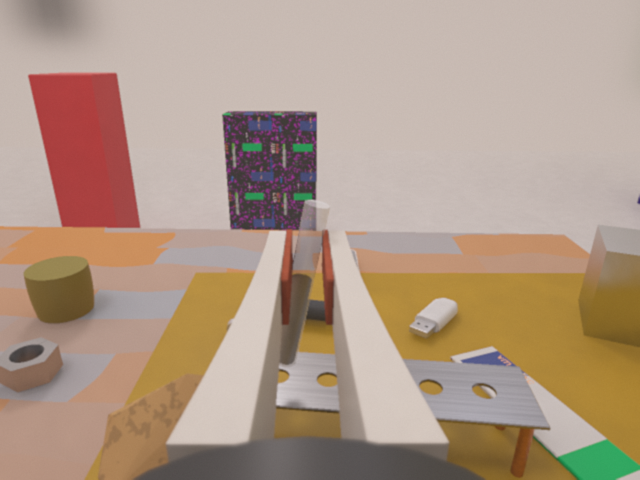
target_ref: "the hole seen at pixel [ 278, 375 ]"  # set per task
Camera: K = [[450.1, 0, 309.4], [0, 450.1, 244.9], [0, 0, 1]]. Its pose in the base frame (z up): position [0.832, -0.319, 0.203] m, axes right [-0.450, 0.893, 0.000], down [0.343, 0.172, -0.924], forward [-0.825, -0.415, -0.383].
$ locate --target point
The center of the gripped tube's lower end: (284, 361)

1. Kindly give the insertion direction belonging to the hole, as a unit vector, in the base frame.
[0.00, 0.00, -1.00]
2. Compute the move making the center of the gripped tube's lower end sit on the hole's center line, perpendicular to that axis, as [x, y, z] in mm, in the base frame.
[-5.3, -6.6, 0.0]
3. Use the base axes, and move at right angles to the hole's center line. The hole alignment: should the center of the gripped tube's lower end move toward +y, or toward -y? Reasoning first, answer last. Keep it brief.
Move to the right ≈ -2.9 mm, along [-0.52, 0.86, 0.00]
Move further from the camera ≈ 8.0 mm, along [-0.86, -0.52, 0.00]
y: -2.9 × 0.86 + 8.0 × -0.52 = -6.7 mm
Final answer: -y
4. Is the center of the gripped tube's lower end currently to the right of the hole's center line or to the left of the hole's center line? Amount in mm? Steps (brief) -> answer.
Tip at (284, 361), hole at (278, 375)
Gap along the axis ≈ 13.6 mm
Pushed straight in, it lands at (285, 387)
Its miss has a component of 6.7 px to the right
Scale that way ≈ 2.35 px/mm
Offset = 6.7 / 2.35 = 2.9 mm
Final answer: Right, 2.9 mm
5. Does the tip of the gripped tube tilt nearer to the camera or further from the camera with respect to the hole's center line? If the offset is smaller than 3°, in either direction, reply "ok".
ok
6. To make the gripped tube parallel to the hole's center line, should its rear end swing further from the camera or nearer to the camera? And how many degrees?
Nearer, 1°
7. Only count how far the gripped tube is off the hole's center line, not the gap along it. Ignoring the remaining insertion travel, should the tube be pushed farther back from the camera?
Yes.
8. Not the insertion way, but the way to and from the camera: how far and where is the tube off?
8.0 mm too close to the camera
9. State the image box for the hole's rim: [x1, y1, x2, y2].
[267, 368, 289, 383]
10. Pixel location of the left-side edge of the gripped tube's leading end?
(274, 359)
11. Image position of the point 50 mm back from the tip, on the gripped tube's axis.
(308, 248)
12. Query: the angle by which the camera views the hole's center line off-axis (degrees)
51°
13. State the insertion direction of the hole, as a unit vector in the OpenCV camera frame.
[0.00, 0.92, 0.38]
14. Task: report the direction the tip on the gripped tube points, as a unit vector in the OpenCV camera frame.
[-0.19, 0.92, 0.34]
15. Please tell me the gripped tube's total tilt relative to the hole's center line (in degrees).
11°
